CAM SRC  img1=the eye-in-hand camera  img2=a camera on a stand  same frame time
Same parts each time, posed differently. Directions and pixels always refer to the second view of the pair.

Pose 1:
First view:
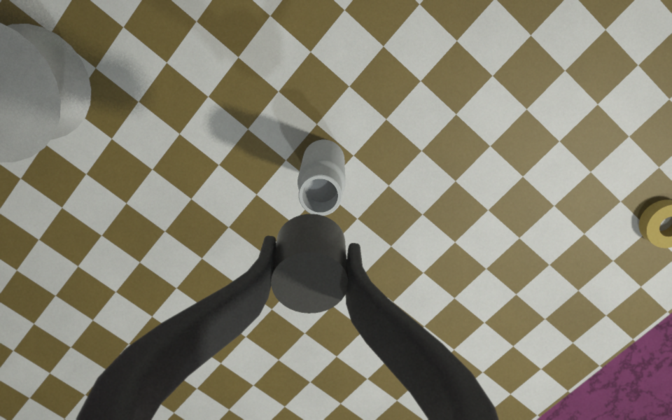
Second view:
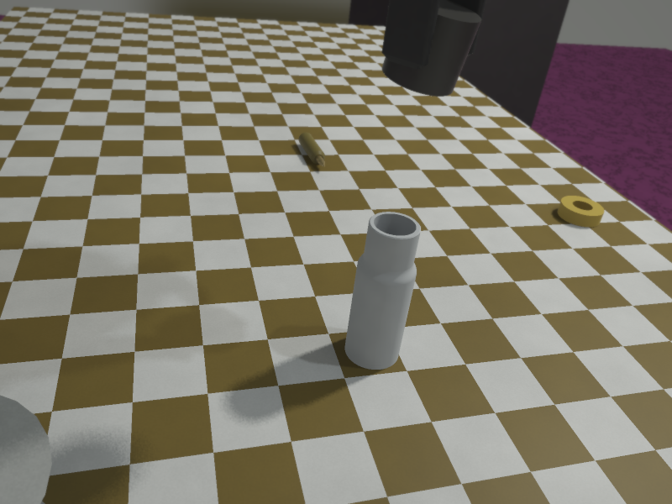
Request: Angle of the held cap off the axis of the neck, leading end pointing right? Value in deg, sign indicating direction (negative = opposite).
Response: -10
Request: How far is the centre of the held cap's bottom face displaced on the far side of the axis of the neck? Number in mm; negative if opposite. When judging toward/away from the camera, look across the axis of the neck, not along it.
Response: -0.9
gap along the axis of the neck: 56.6 mm

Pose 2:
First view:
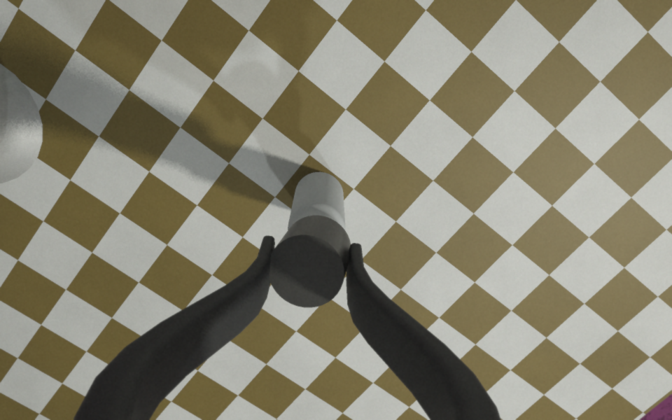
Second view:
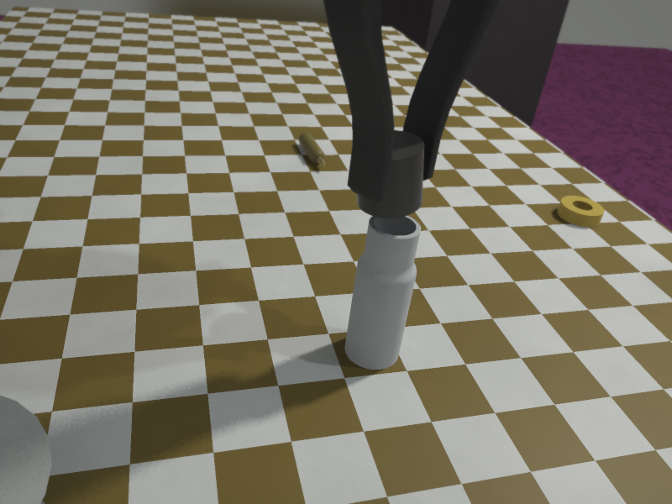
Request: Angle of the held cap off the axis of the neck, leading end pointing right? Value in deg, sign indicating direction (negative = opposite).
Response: 8
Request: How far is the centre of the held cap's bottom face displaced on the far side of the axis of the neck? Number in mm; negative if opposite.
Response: 3.1
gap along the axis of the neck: 7.8 mm
